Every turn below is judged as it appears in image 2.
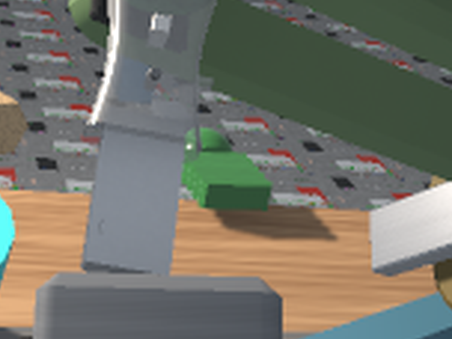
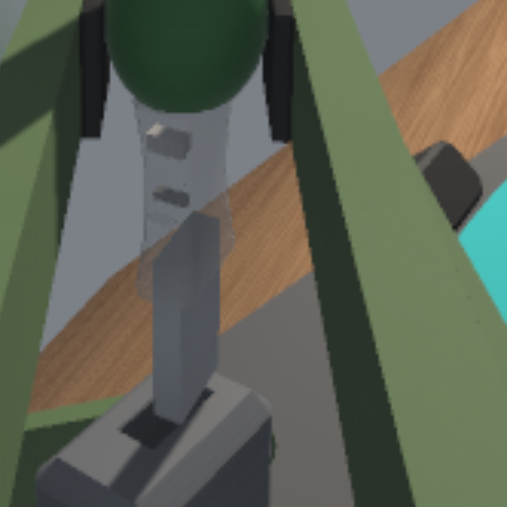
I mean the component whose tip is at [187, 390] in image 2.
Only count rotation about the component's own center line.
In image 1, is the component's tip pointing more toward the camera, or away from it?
Toward

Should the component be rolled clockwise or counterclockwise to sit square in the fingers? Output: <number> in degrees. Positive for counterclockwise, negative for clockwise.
26
